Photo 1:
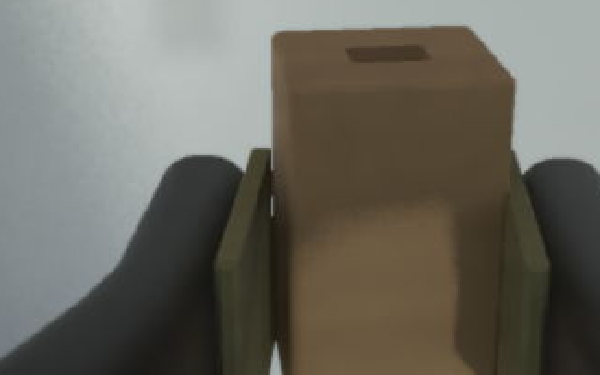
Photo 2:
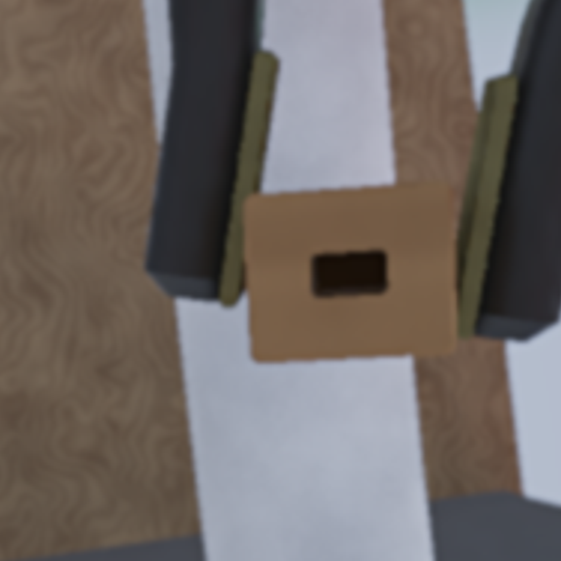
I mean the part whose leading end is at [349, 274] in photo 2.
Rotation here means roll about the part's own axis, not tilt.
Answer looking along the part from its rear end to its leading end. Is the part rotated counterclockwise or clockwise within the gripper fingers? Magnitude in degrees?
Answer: 11° clockwise
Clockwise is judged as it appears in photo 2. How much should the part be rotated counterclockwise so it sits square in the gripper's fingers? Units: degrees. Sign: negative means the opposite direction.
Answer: -11
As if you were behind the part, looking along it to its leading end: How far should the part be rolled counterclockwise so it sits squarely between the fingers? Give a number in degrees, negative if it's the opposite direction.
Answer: 11
